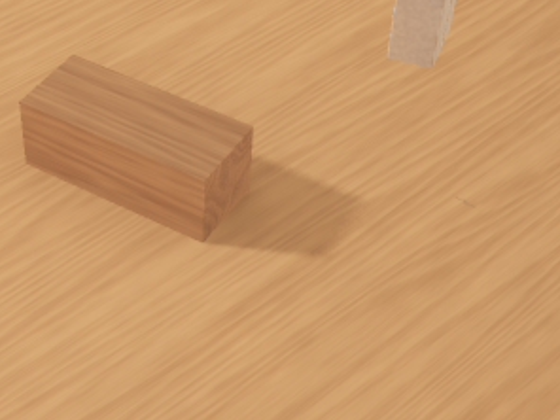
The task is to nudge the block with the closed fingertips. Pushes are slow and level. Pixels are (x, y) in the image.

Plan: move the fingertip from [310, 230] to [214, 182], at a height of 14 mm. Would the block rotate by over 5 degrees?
No.
